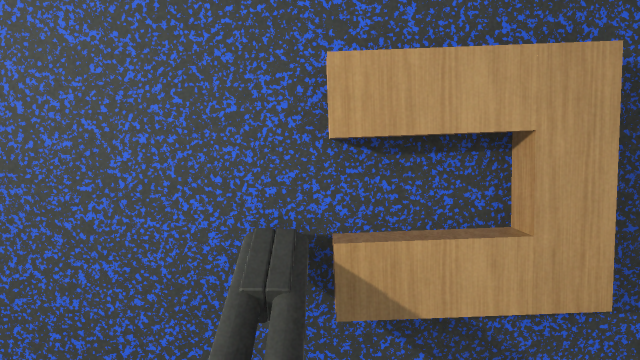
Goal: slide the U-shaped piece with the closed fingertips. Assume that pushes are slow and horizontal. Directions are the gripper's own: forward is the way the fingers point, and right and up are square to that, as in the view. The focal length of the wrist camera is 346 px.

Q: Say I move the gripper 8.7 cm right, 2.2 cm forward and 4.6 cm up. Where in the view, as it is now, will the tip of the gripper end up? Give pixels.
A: (511, 114)

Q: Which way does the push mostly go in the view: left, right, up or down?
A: right

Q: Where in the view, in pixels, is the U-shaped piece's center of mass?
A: (480, 183)

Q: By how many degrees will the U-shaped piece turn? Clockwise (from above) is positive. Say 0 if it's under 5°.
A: 16
